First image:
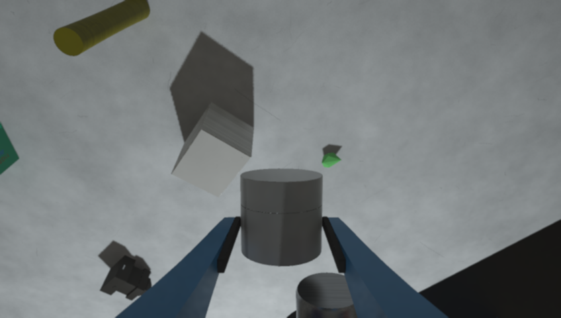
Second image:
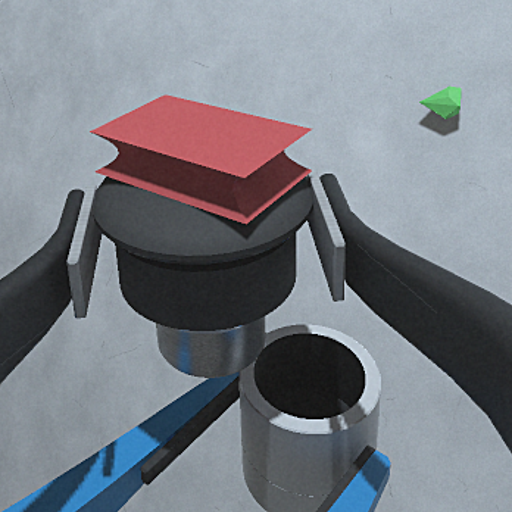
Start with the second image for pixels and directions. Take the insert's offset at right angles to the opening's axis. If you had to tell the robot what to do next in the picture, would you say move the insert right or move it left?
I'd say move it right.
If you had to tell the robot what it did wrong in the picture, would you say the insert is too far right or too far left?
I'd say it's too far left.
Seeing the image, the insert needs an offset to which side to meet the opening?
The right
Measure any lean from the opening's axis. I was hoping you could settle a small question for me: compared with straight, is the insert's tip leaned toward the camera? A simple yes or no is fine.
Yes
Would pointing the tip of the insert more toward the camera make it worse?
Yes
